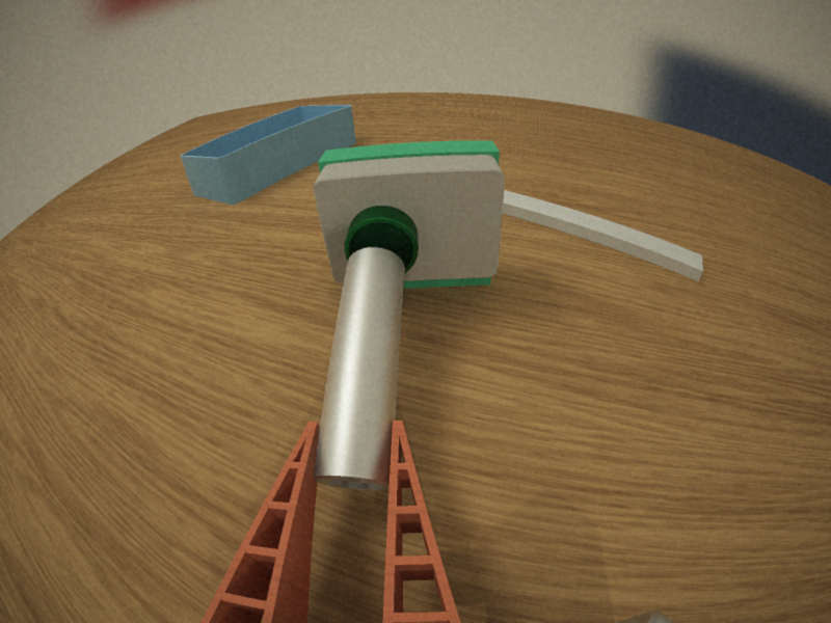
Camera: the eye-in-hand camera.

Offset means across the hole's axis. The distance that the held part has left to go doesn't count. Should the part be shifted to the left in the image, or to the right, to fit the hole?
It should be shifted to the right.

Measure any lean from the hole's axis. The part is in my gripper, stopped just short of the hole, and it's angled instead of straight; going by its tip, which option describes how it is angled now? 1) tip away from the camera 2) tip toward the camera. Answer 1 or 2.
2

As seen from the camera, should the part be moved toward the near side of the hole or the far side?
near

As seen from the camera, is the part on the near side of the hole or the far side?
far

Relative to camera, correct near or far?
Near
